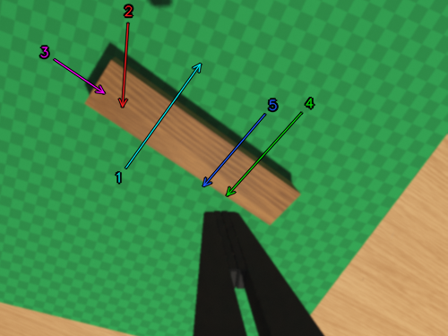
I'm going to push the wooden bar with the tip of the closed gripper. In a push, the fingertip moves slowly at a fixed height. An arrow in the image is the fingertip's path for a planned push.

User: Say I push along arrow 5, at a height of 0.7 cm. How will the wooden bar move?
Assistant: It slides, and turns clockwise by about 30° (seen from above).
